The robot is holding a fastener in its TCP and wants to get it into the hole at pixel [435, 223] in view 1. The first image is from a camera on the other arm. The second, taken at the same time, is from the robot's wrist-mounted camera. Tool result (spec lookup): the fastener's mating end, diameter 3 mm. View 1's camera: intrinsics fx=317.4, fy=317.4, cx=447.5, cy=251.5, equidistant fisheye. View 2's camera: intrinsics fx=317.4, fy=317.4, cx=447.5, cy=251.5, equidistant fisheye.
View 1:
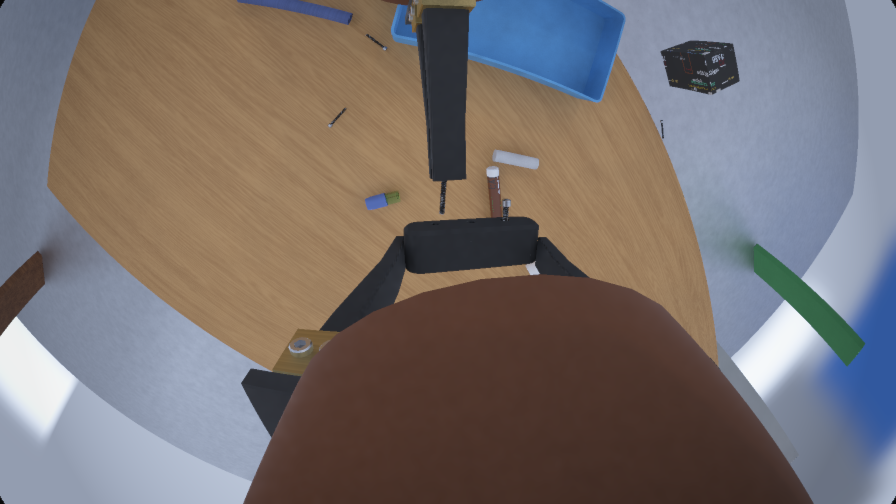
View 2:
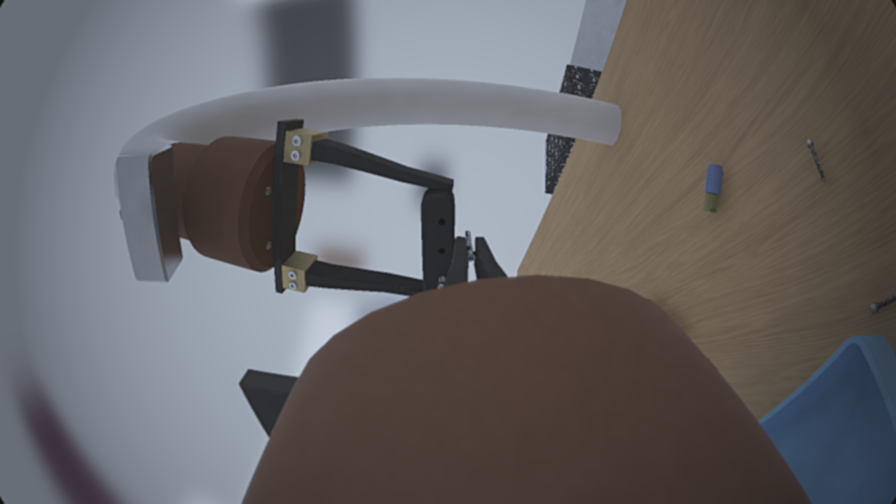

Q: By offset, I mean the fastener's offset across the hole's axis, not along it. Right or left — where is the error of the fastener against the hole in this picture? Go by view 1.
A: Right

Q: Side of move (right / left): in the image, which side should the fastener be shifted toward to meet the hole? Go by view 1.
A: Left

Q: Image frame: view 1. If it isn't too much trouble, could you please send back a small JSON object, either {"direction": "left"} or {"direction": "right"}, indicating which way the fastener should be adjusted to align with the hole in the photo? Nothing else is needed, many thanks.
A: {"direction": "left"}

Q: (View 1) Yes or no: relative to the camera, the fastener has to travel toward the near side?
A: Yes

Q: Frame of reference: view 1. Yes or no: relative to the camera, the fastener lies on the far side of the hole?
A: Yes

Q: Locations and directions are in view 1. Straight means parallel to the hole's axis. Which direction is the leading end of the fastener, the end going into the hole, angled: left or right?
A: left

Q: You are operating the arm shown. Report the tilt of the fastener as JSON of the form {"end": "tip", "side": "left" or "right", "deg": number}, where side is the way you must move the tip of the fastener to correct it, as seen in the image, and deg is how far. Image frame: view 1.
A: {"end": "tip", "side": "right", "deg": 4}
